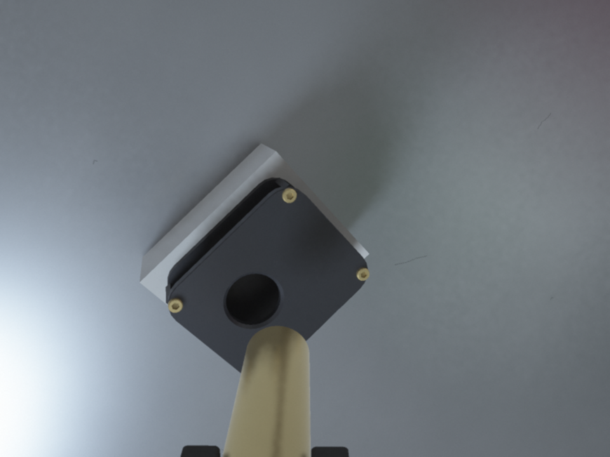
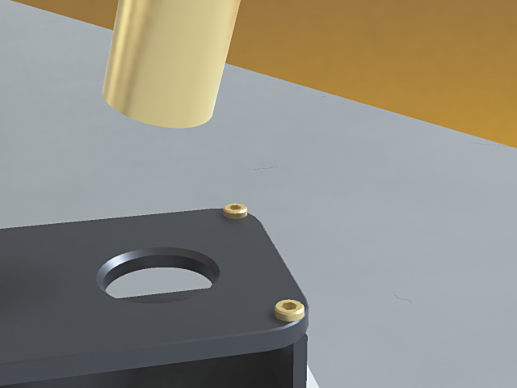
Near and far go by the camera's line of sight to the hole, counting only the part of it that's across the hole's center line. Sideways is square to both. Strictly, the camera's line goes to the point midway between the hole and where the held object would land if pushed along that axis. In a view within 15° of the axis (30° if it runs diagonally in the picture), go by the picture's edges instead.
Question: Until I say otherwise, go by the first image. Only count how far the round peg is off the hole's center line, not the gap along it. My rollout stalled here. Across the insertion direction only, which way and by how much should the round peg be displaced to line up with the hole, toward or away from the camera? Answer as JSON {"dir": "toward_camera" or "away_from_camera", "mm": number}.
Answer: {"dir": "toward_camera", "mm": 6.0}

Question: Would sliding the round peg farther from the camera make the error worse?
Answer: Yes

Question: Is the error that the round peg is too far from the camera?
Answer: Yes

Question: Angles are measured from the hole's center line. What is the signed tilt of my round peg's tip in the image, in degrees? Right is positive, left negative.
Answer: 15°

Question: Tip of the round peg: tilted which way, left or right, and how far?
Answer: 15° to the right
